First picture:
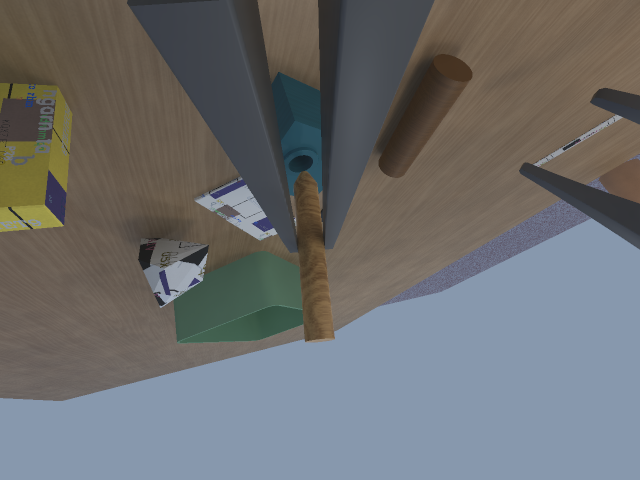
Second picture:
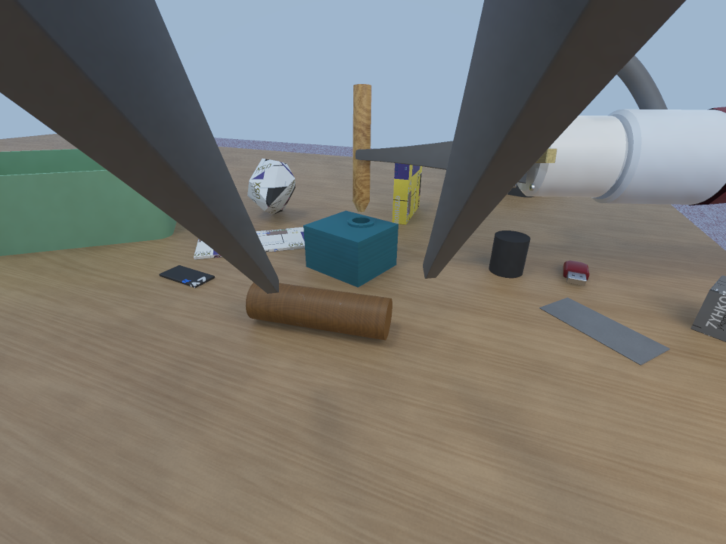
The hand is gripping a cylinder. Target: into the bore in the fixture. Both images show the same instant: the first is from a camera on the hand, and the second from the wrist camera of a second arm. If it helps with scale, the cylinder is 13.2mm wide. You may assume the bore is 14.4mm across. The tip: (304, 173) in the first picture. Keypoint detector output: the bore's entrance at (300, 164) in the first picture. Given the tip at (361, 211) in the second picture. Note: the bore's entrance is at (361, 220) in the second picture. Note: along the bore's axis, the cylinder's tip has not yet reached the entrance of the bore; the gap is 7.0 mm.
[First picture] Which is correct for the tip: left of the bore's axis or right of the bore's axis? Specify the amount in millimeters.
0 mm
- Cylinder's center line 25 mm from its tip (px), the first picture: (307, 213)
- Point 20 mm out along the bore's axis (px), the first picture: (310, 192)
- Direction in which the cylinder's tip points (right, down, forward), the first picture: [-0.10, -0.91, 0.40]
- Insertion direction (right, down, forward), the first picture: [-0.27, -0.88, 0.39]
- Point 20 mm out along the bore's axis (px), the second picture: (361, 195)
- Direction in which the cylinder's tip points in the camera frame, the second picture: [-0.01, 0.96, 0.28]
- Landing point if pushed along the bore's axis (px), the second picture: (361, 220)
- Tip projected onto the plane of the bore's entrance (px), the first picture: (301, 164)
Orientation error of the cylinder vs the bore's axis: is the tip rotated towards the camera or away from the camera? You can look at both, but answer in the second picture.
Towards
